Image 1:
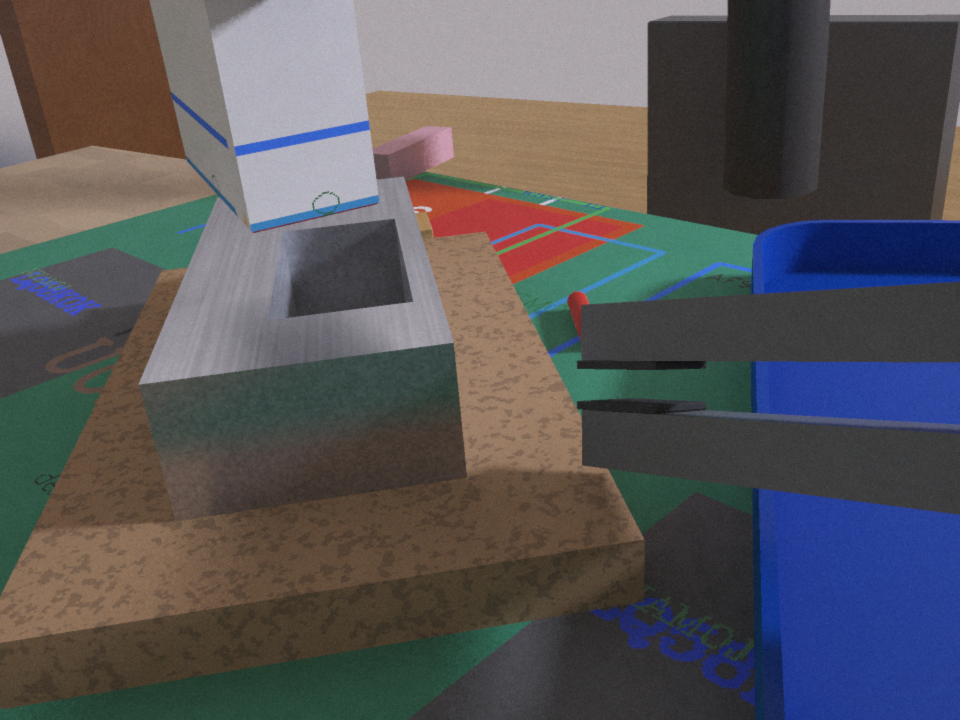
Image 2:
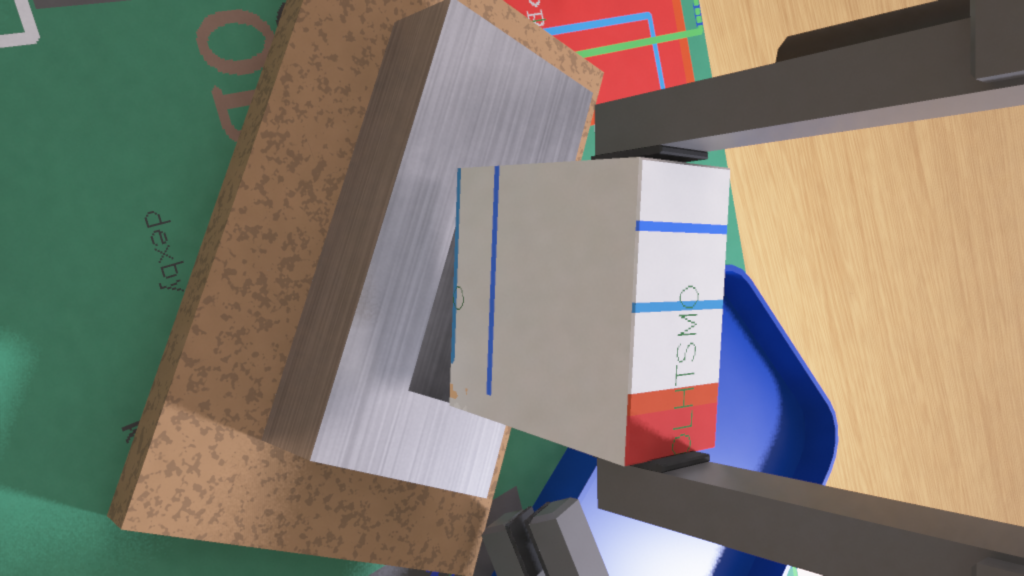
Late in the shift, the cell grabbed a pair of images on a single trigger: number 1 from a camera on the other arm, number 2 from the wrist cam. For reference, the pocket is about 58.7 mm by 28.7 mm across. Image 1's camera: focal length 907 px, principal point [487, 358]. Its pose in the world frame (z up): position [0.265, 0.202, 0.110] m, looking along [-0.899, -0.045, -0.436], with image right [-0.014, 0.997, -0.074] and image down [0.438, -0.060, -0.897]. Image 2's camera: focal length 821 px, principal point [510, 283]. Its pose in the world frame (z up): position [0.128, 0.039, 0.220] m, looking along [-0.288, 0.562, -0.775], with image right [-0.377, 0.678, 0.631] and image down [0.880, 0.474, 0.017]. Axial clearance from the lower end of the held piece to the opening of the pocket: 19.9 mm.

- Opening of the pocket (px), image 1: [339, 262]
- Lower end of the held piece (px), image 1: [275, 182]
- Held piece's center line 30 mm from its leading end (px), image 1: [248, 37]
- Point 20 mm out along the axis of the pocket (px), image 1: [326, 175]
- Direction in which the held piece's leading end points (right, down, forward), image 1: [0.06, 0.87, 0.49]
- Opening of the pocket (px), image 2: [481, 298]
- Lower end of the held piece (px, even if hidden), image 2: [496, 287]
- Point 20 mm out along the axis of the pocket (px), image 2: [529, 300]
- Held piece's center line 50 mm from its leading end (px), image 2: [649, 307]
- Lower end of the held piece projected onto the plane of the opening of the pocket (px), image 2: [449, 285]
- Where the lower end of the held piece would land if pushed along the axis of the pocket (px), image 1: [290, 268]
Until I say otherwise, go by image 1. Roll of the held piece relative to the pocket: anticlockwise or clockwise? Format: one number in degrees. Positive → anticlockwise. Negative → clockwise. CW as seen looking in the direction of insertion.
19.2
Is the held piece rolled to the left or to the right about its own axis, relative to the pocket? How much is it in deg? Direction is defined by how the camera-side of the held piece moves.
Right, 19.2 degrees
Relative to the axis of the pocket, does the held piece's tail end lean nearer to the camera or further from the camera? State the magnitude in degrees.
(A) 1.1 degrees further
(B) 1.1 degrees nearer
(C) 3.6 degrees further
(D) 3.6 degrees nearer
D
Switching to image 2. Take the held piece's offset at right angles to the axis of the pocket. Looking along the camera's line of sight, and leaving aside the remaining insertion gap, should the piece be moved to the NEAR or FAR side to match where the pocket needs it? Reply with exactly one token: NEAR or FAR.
FAR
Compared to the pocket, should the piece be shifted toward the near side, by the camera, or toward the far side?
Toward the far side, 10.7 mm.
